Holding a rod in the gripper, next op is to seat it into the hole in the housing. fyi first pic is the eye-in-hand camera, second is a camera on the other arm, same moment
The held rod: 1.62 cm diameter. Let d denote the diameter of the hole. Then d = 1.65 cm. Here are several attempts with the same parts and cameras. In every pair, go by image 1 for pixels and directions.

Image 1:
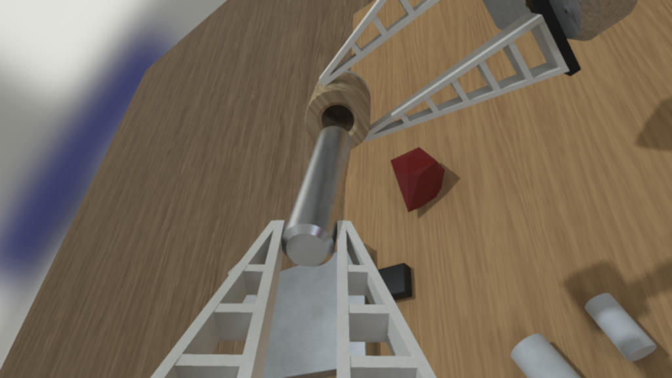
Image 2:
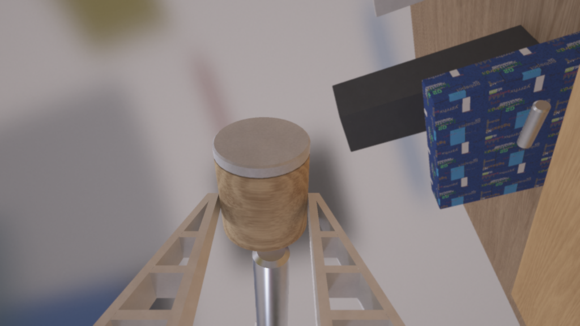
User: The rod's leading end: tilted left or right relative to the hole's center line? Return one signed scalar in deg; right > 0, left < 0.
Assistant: +2
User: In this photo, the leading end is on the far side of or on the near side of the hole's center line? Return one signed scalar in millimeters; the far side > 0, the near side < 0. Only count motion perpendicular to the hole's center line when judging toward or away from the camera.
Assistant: +2
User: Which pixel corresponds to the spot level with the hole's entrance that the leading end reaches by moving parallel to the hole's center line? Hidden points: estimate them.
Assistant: [337, 126]

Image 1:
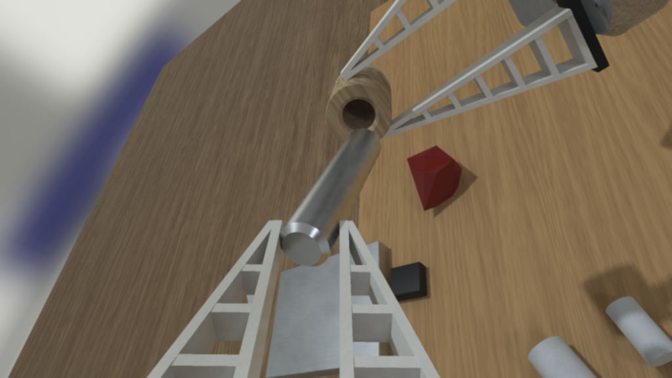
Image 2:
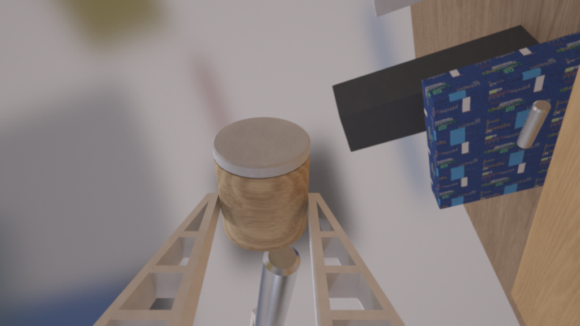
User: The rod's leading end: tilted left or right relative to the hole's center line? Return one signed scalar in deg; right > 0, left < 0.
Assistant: +11
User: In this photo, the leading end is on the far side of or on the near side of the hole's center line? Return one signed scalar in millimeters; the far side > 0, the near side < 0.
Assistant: +5
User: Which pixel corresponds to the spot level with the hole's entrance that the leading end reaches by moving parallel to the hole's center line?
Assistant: [366, 126]
